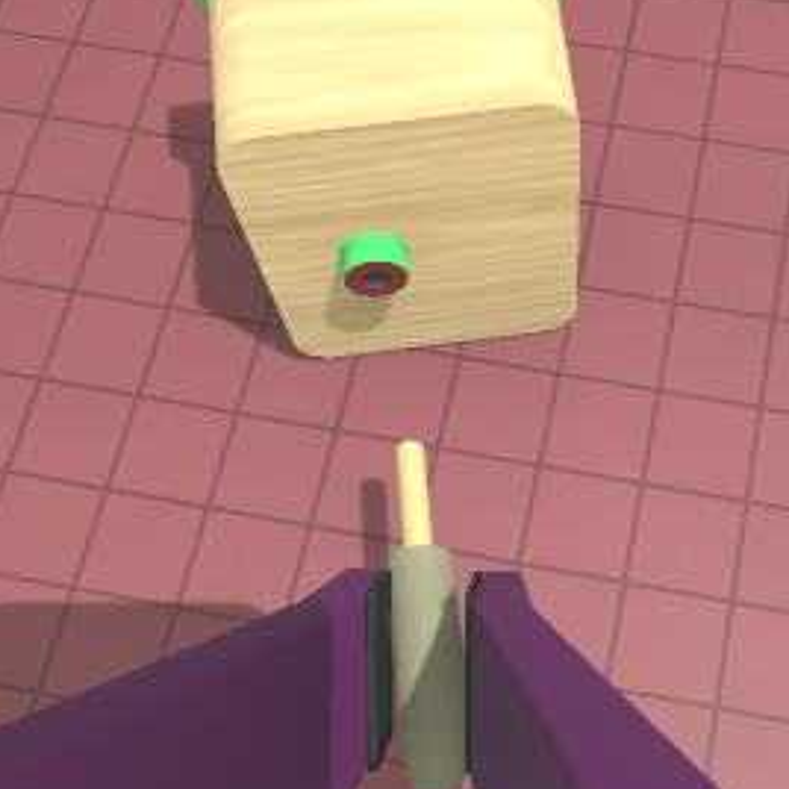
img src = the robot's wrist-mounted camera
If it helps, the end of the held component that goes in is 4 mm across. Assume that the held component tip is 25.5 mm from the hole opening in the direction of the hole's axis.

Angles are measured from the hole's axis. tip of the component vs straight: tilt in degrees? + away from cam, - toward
+6°
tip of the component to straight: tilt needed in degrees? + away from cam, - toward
-6°
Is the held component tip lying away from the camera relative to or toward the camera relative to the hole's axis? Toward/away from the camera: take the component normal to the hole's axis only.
Away
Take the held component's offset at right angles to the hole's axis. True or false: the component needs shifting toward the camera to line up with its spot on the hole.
True
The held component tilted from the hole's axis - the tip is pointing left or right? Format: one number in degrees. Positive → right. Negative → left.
+1
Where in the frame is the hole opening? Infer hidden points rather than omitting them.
(376, 279)
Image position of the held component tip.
(409, 445)
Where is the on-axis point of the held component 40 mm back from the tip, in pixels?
(432, 715)
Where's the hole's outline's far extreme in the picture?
(377, 287)
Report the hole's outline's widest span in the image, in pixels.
32 px
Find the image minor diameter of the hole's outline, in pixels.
17 px
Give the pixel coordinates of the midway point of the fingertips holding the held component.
(433, 653)
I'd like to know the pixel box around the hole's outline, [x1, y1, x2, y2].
[360, 270, 392, 288]
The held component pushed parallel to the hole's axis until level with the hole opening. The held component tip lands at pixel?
(393, 289)
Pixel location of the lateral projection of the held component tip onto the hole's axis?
(392, 437)
